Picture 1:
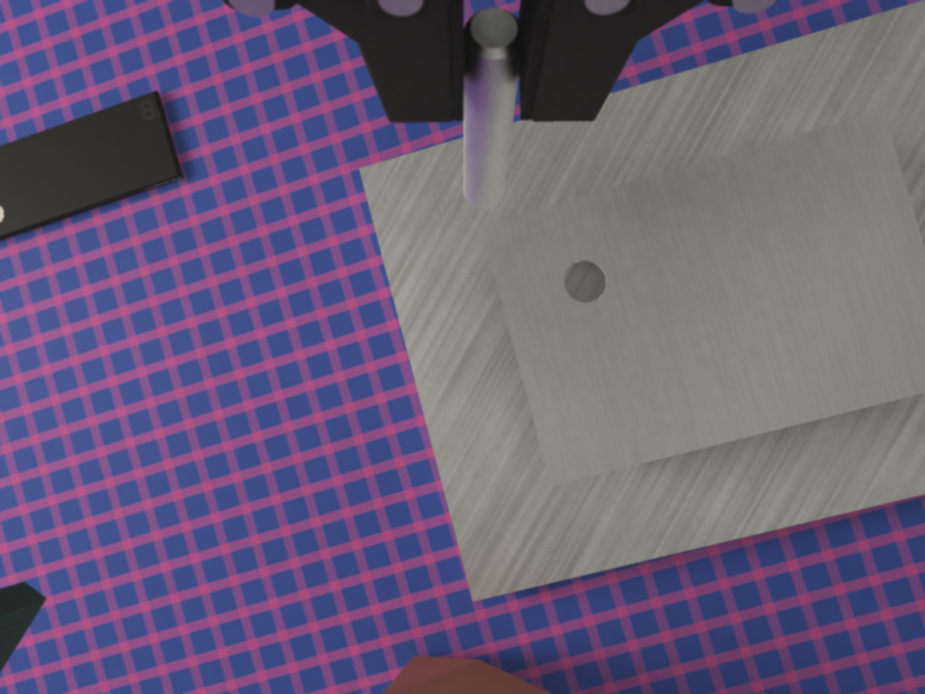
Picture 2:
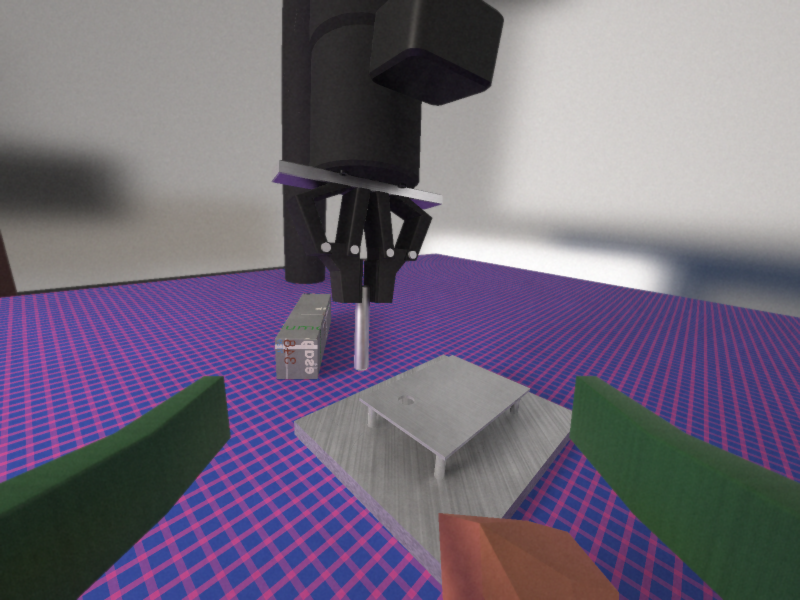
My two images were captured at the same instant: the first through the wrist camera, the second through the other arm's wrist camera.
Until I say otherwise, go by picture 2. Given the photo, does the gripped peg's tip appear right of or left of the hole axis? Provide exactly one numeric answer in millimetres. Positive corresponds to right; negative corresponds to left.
-26.8

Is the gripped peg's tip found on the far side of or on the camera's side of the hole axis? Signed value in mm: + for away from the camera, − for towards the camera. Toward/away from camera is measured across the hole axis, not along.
+3.2

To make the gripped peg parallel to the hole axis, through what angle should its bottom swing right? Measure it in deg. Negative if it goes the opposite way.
-1.8

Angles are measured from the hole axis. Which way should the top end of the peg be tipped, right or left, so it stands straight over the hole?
It should be tipped right.

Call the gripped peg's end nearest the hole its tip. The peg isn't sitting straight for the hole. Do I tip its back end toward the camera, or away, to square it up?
Toward

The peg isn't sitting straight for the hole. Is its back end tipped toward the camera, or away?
Away
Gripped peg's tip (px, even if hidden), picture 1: [483, 193]
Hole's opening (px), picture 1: [585, 281]
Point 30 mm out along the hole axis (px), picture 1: [601, 261]
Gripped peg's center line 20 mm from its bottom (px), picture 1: [486, 139]
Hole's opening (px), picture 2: [406, 400]
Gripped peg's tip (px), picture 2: [361, 369]
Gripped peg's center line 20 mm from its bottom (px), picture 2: [361, 333]
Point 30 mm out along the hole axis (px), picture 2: [410, 352]
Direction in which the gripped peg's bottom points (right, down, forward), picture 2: [-0.03, 1.00, 0.05]
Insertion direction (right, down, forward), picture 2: [-0.07, 0.96, 0.28]
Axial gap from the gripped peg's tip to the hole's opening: 16.5 mm
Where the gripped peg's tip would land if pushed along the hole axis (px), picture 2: [360, 394]
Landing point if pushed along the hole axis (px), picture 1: [487, 211]
